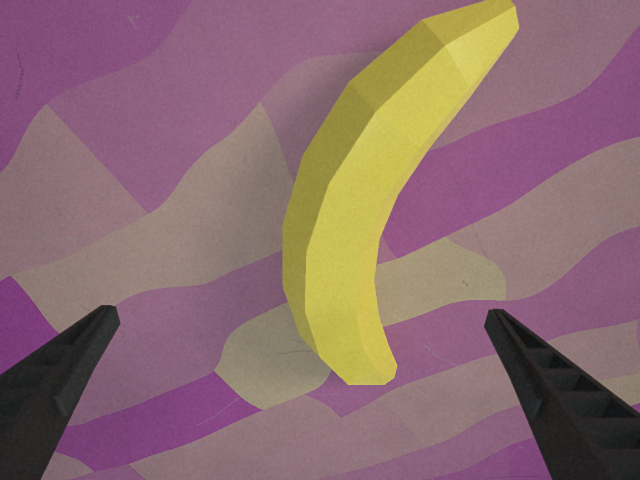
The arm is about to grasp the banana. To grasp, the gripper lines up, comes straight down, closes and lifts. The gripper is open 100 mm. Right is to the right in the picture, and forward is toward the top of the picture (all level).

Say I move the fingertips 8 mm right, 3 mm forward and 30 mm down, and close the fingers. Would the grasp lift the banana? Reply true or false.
false

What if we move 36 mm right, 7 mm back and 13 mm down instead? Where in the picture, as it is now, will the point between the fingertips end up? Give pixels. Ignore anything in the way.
[423, 304]

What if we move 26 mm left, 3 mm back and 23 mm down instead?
[224, 275]

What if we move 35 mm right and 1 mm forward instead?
[430, 311]

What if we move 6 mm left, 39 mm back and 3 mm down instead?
[286, 405]

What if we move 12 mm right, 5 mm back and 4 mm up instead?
[347, 340]

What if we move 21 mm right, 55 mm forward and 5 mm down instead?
[394, 105]

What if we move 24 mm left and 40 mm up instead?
[176, 451]
